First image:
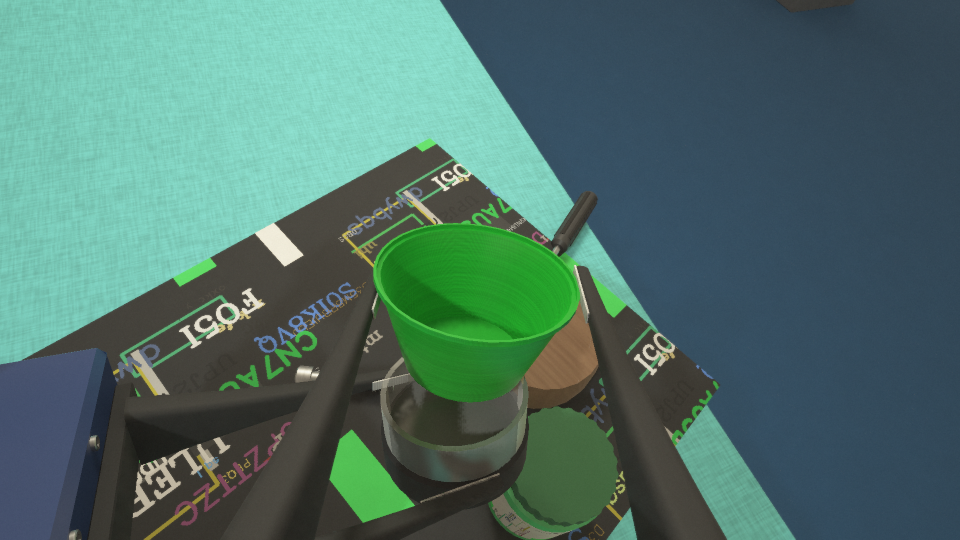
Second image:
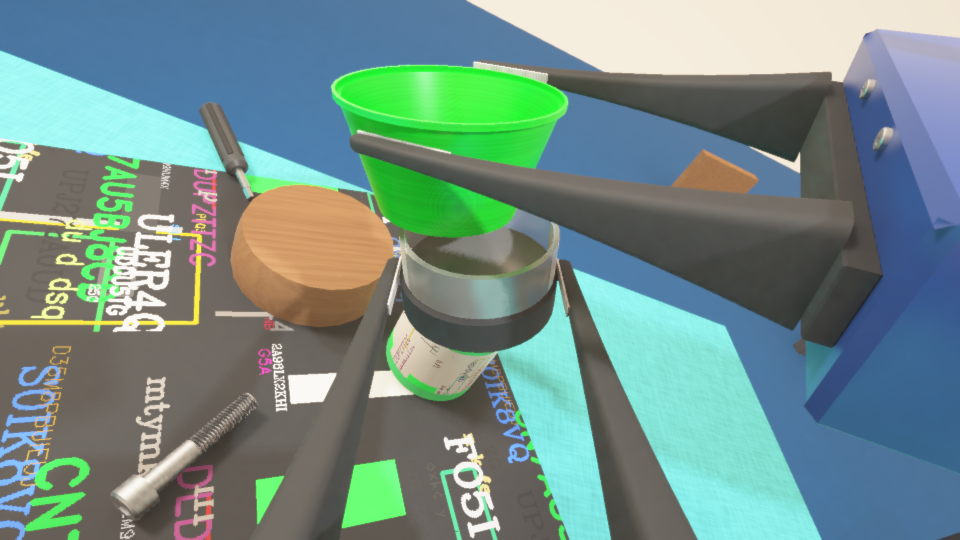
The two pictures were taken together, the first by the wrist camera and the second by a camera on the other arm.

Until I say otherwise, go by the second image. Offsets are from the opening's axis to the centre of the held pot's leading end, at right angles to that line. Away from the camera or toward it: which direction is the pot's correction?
Toward the camera.

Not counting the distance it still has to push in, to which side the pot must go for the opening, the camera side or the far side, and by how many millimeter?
To the camera side, 10.1 mm.

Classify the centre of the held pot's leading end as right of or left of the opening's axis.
left

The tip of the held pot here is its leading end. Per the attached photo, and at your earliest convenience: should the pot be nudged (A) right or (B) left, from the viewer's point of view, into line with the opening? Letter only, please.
A

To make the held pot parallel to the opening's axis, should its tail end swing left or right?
left

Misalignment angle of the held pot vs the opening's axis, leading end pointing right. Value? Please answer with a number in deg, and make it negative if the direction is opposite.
-3

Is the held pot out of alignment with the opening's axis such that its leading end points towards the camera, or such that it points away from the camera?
towards

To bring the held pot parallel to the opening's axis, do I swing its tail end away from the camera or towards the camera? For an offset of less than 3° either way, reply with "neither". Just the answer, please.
towards

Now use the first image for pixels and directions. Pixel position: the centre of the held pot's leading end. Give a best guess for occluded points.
[464, 355]

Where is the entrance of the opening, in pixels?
[454, 388]

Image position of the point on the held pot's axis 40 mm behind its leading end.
[477, 276]

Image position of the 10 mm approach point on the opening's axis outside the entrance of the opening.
[454, 370]

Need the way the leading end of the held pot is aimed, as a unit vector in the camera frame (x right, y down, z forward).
[-0.14, 0.83, 0.54]

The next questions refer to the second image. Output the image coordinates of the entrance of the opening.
[479, 228]

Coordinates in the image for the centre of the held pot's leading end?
[447, 204]

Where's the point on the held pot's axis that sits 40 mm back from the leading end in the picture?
[451, 93]

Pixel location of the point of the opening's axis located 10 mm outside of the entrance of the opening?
[479, 204]

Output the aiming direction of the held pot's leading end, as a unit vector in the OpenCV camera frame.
[-0.07, 0.84, 0.54]

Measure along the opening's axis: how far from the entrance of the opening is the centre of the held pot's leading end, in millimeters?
4.0 mm

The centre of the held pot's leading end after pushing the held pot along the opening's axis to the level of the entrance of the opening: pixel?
[448, 213]

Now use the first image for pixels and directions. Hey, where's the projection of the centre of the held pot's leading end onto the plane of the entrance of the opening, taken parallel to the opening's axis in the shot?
[464, 362]
